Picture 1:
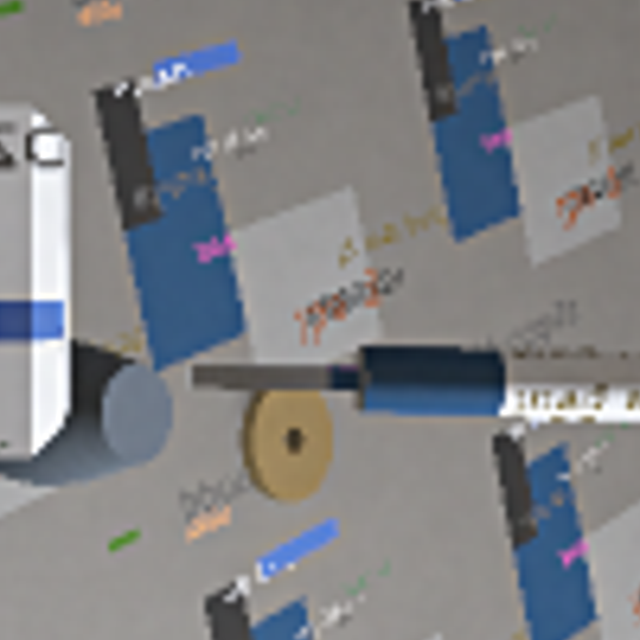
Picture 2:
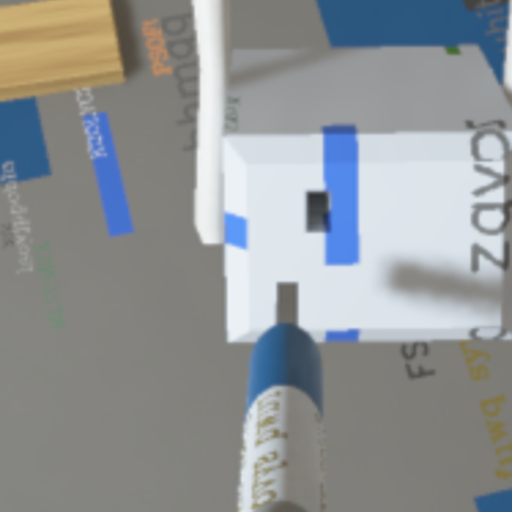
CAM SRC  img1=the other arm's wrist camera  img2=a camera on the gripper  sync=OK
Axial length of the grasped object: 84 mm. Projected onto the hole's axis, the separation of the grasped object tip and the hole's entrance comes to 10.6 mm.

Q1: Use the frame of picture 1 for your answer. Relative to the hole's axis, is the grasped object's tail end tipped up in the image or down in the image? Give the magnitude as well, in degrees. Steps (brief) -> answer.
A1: Tip at (189, 375)
30 mm back along its center line: (556, 383)
If it were straight, that would be at (557, 377)
The difference has a component of 6.5 px down in the image
At about 12.16 px/mm, that's 6.5 / 12.16 = 0.5 mm
Its tail end leans asin(0.5 / 30) = 1° that way, so its tip points up in the image
=> Down, 1°
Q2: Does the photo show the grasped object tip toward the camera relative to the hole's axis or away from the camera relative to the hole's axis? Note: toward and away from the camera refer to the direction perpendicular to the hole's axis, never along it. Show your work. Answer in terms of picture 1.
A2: Picture 1: tip at (189, 375), hole at (61, 343)
Picture 2: tip at (287, 299), hole at (318, 211)
Let g be the gap along the axis, d the offset away from picture 1's camera, and s the offset downward in picture 1
s ≈ 2.6 mm
In picture 1 it looks 10.8 mm out along the axis: 1.0 g + 0.04 d = 10.8
In picture 2 it looks 7.3 mm out along the axis: 0.32 g + 0.94 d - 0.13 s = 7.3
Solving: g = 10.6 mm, d = 4.5 mm
=> Away
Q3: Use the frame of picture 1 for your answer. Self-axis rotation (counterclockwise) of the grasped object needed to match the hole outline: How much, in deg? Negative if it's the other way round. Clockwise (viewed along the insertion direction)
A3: 1
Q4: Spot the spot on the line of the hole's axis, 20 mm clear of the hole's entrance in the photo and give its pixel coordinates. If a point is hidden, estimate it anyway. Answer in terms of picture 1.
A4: (308, 343)
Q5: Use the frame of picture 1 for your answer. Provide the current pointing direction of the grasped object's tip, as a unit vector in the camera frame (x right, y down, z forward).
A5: [-1.00, -0.02, 0.09]
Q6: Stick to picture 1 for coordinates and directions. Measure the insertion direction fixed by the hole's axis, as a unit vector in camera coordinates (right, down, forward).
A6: [-0.99, 0.00, 0.11]
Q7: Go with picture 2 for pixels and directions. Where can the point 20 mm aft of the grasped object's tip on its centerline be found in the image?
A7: (284, 403)
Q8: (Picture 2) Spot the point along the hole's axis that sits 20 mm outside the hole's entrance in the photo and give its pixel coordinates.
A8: (324, 292)
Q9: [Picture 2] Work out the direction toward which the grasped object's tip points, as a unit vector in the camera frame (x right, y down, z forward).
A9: [0.04, -0.25, 0.97]
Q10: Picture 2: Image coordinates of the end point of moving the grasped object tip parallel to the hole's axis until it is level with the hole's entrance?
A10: (287, 256)
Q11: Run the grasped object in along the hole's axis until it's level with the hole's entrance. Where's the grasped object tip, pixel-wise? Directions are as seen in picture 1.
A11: (63, 374)
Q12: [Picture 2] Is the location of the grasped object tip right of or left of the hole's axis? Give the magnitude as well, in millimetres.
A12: Left, 3.1 mm
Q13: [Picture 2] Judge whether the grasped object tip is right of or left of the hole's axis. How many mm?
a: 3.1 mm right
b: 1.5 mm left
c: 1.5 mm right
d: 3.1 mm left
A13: d
